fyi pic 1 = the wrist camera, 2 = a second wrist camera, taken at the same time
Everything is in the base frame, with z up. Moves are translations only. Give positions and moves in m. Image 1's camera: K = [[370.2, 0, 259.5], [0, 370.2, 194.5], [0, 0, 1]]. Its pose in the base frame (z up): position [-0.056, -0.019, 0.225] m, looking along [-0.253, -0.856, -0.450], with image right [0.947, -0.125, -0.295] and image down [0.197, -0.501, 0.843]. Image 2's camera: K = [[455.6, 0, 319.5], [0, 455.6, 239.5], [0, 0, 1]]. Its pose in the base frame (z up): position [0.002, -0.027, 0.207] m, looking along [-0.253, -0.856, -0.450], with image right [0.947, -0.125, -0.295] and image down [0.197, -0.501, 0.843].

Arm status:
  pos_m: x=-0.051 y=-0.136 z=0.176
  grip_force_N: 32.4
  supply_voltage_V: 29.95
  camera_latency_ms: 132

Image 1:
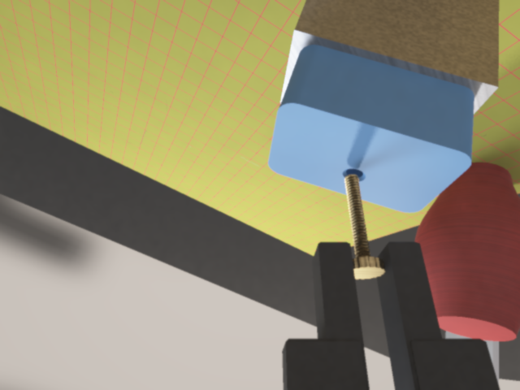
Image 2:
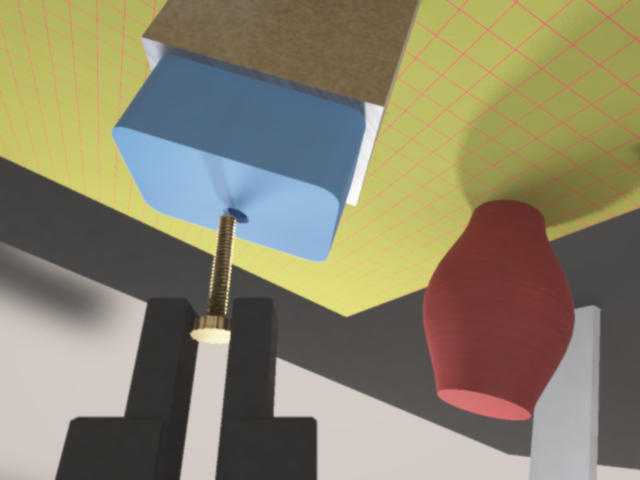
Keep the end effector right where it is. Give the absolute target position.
x=-0.051 y=-0.136 z=0.176
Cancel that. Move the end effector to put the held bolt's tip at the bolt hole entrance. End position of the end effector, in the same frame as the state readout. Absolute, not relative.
x=-0.050 y=-0.139 z=0.173
